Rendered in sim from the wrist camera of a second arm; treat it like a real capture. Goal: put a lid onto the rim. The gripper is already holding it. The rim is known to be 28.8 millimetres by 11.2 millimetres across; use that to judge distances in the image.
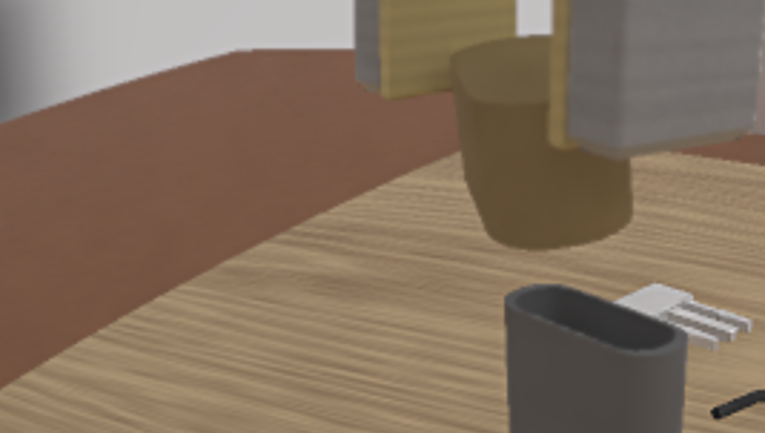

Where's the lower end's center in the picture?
(543, 194)
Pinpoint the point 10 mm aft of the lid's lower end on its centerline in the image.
(535, 118)
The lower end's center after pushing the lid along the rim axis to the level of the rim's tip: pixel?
(543, 322)
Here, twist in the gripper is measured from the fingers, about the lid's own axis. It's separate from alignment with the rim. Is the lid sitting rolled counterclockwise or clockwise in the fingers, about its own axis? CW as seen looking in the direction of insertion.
clockwise
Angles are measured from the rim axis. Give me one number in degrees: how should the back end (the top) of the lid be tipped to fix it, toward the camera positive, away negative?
-5°
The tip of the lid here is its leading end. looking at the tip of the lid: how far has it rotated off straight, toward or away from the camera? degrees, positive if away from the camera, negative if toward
+5°
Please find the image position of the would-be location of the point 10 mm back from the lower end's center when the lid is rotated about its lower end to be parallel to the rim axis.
(544, 115)
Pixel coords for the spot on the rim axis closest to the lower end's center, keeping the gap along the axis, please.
(595, 190)
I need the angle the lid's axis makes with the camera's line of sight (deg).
69
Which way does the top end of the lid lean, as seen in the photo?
Left
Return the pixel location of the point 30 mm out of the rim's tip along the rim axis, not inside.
(598, 92)
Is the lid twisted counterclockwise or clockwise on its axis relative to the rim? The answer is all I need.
clockwise
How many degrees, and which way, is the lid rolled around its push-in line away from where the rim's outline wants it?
32° clockwise.
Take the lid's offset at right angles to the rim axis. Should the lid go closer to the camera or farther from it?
Farther
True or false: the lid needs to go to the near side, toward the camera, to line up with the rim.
False
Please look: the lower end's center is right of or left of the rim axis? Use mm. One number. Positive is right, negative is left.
-6
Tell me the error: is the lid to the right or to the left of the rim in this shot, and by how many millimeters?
To the left, 6 millimeters
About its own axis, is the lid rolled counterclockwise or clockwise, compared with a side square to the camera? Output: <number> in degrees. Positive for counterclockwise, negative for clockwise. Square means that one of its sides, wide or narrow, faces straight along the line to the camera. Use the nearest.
10
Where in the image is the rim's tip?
(592, 316)
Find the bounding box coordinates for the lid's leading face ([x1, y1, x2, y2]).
[466, 150, 633, 251]
